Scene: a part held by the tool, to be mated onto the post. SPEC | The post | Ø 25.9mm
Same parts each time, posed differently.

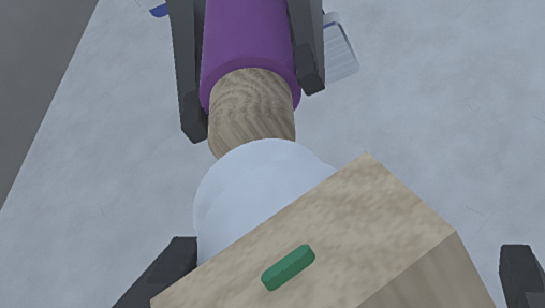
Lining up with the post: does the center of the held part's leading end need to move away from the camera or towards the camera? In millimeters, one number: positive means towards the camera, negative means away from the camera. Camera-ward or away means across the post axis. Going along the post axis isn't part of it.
-2.4
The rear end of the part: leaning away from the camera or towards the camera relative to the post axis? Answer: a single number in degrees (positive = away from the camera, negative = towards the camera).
-24
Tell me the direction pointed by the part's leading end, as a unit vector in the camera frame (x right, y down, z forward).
[-0.43, -0.19, 0.88]

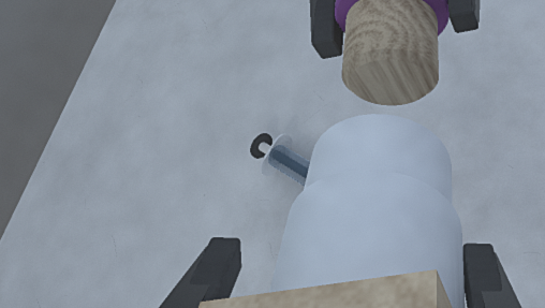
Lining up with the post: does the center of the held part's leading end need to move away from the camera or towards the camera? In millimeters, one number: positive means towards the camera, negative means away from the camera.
+12.7
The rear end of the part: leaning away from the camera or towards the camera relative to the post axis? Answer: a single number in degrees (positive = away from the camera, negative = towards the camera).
-19
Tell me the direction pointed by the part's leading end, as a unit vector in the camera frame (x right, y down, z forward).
[0.05, -0.57, 0.82]

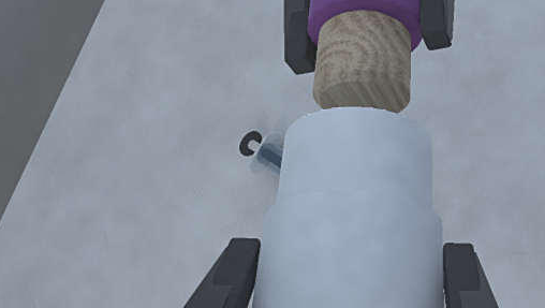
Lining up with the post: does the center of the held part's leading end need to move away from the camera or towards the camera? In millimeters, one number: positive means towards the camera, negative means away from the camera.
0.0
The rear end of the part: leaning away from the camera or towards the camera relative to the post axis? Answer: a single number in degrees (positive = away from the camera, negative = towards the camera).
0
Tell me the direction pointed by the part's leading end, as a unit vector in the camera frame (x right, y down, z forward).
[0.02, -0.82, 0.58]

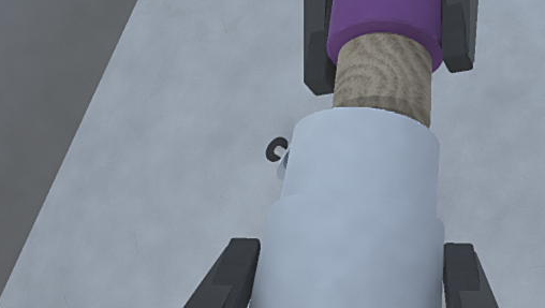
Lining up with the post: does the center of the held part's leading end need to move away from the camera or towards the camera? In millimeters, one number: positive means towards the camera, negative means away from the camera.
-1.2
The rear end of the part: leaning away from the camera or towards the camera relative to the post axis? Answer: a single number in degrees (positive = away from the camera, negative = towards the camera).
+1
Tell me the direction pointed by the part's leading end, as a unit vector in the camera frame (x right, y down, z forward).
[0.08, -0.83, 0.56]

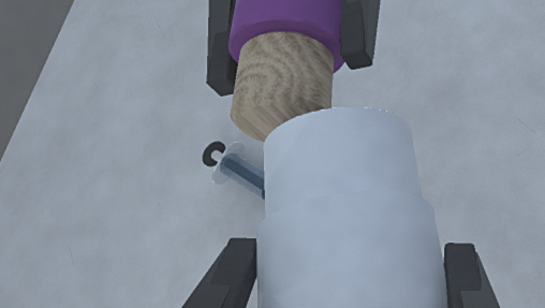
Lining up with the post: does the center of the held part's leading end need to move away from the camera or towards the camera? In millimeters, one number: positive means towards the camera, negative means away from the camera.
-5.2
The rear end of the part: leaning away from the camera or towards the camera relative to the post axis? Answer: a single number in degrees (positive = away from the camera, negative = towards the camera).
0
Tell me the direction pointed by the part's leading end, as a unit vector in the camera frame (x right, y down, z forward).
[-0.14, -0.83, 0.54]

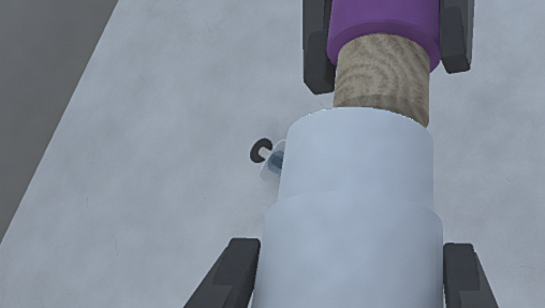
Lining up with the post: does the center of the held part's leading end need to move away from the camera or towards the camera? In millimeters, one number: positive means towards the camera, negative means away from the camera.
-3.9
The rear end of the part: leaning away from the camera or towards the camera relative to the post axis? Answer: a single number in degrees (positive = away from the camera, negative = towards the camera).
+1
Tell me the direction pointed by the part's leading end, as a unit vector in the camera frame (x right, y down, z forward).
[0.03, -0.82, 0.57]

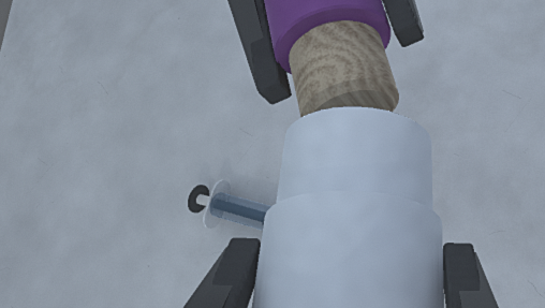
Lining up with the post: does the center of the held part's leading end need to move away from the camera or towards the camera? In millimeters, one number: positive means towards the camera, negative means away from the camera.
+2.1
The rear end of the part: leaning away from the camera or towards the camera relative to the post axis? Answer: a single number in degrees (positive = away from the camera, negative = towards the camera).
0
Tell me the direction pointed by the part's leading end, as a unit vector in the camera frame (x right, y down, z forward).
[0.02, -0.82, 0.58]

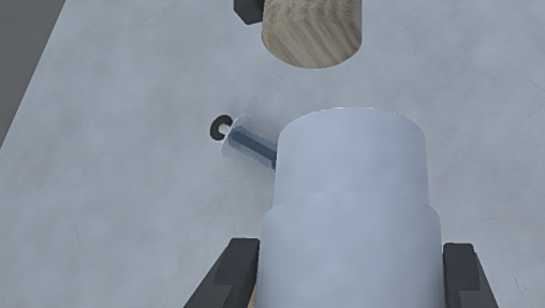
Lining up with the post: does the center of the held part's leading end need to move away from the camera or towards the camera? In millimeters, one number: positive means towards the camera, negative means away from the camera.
+10.3
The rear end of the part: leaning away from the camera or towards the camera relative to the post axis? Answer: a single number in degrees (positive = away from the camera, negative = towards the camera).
0
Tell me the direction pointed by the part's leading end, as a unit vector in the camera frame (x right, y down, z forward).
[-0.04, -0.82, 0.57]
